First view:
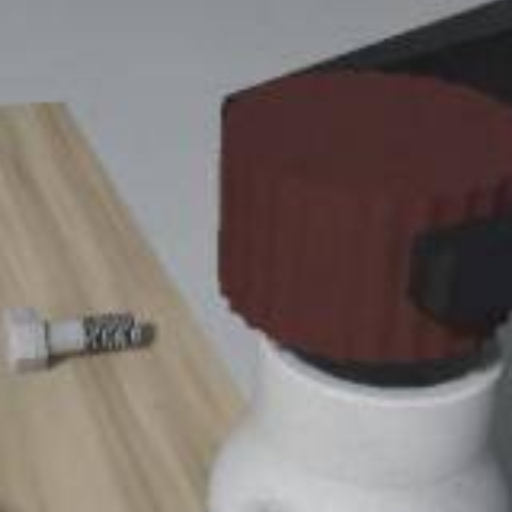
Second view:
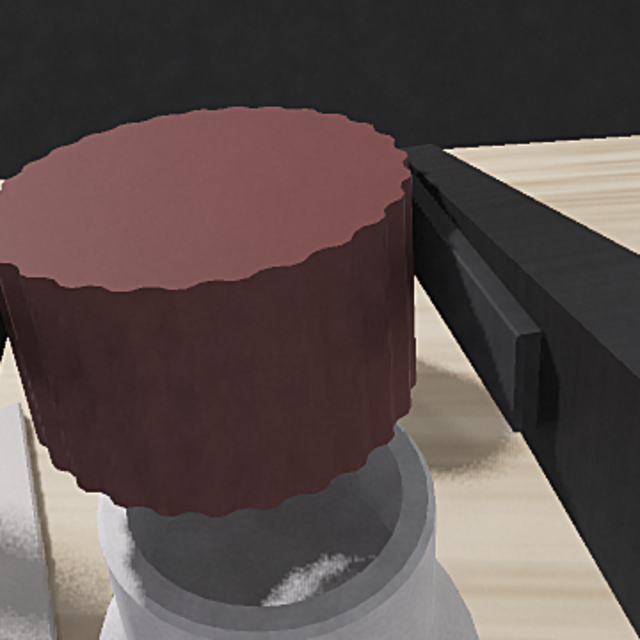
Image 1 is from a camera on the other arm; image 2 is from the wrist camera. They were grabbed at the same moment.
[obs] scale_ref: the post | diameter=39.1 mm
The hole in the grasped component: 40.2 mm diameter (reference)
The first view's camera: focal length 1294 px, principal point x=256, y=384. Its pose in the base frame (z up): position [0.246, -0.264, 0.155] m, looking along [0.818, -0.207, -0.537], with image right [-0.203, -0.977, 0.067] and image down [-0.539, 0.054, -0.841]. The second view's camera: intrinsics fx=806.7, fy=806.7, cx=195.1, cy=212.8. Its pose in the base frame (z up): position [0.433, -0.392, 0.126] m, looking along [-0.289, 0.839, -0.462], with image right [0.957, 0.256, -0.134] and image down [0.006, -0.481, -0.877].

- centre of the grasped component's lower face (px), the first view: x=365, y=283
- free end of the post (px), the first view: x=381, y=334
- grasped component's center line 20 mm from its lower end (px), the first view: x=377, y=158
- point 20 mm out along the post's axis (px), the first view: x=397, y=218
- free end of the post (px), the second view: x=261, y=482
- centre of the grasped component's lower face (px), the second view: x=221, y=370
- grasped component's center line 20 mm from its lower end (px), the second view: x=197, y=218
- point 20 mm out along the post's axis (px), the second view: x=242, y=345
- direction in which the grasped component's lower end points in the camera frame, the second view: [0.14, 0.89, 0.43]
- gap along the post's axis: 11.8 mm
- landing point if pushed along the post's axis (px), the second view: x=232, y=445
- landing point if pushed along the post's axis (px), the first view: x=356, y=351
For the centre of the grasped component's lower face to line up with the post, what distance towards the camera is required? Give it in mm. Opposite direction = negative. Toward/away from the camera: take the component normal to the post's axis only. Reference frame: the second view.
6.5
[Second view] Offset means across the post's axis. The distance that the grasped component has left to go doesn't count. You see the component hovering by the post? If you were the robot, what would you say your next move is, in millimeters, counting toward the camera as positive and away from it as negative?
+6.5 mm
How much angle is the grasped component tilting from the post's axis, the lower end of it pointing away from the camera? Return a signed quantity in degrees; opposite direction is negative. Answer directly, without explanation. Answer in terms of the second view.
-2
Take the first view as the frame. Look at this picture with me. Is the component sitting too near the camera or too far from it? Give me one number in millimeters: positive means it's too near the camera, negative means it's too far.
+6.2 mm
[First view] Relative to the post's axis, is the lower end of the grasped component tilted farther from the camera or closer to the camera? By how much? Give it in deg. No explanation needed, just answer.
farther, 1°
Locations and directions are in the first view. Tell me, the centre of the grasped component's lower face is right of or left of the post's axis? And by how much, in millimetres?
left, 3.5 mm
